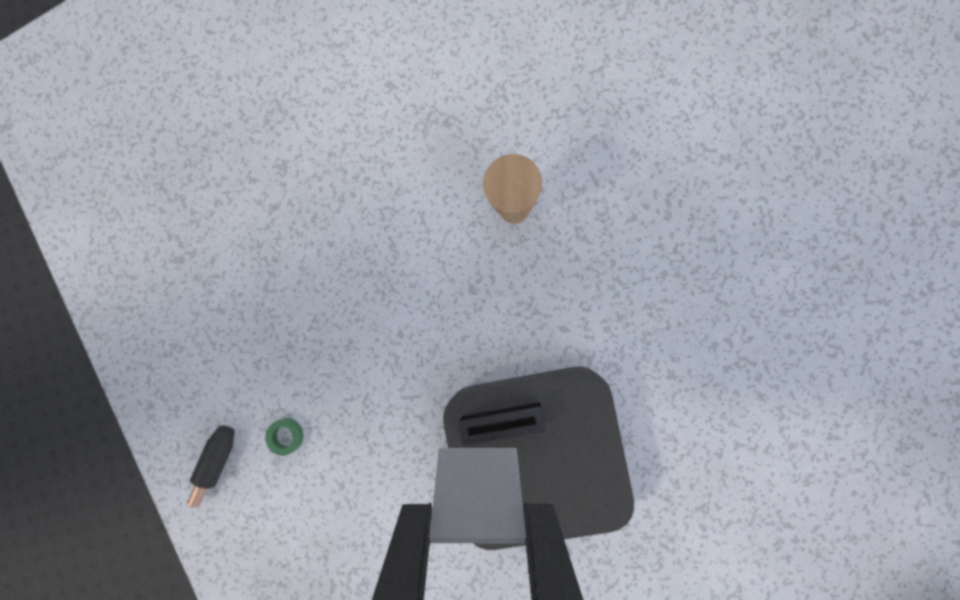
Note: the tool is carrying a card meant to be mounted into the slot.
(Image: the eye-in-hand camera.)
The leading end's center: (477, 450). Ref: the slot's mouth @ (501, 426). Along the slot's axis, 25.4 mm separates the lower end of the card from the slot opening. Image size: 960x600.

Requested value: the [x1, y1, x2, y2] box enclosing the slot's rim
[466, 416, 536, 436]
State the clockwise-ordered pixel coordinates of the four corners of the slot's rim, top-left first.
(466, 428), (534, 416), (536, 424), (468, 436)
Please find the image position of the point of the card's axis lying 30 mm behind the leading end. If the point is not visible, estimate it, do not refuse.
(477, 534)
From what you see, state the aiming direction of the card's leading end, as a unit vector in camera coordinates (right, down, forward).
[0.00, -0.42, 0.91]
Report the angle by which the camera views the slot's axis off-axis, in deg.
13 degrees
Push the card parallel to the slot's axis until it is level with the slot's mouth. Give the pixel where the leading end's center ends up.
(484, 430)
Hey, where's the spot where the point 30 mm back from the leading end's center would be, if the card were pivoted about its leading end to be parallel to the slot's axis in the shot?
(466, 484)
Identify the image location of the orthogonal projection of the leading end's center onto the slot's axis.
(497, 445)
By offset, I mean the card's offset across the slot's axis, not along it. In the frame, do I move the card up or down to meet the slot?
up
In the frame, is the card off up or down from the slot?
down
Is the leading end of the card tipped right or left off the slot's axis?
Left
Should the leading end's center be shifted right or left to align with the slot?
Right
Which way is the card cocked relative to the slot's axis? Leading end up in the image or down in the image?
Up
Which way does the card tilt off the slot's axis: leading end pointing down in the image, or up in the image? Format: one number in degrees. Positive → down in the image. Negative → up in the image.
-27
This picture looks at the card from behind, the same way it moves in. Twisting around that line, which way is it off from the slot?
Clockwise.
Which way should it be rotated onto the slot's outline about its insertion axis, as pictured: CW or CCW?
CCW
